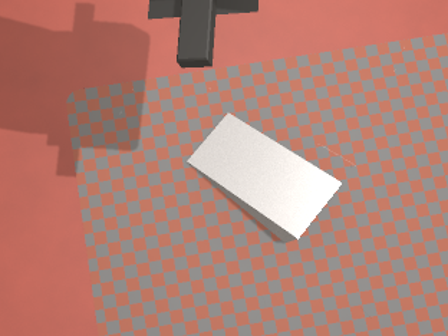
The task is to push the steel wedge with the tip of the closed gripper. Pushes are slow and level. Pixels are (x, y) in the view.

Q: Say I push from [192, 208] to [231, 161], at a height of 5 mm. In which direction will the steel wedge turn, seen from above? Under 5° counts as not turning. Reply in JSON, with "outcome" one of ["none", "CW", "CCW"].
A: {"outcome": "CW"}
